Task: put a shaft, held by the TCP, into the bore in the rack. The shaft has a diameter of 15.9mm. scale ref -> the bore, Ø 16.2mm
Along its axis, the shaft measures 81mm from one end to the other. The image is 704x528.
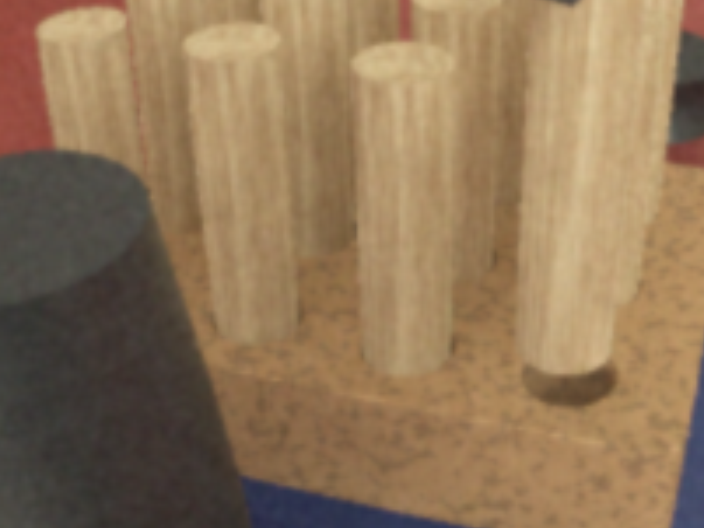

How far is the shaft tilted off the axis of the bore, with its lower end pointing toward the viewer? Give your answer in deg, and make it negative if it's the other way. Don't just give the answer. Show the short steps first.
If it were straight, the shaft would be seen about 52° from end-on
It's seen about 51° from end-on
Its rear end leans 52 - 51 = 1° toward the viewer, so its lower end points away from the viewer
Final answer: -1
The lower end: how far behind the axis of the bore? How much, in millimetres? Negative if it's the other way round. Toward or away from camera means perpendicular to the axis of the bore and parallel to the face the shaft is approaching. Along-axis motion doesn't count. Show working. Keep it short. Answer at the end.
Lower end at (563, 343), bore at (567, 373)
Gap along the axis ≈ 12.0 mm
Pushed straight in, it lands at (558, 398)
Its miss has a component of 25.5 px toward the viewer
Scale that way ≈ 3.72 px/mm
Offset = 25.5 / 3.72 = 6.9 mm
Final answer: -6.9
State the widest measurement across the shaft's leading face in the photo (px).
96
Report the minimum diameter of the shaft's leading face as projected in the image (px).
60
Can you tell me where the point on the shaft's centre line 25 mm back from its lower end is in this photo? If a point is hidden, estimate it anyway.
(572, 215)
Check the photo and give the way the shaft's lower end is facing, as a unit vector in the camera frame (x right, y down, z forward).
[-0.05, 0.83, 0.56]
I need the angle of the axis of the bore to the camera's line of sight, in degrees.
50
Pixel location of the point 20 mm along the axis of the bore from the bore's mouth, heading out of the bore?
(575, 280)
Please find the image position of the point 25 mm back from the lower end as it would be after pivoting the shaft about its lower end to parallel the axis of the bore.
(573, 215)
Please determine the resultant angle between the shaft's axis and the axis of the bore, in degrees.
0
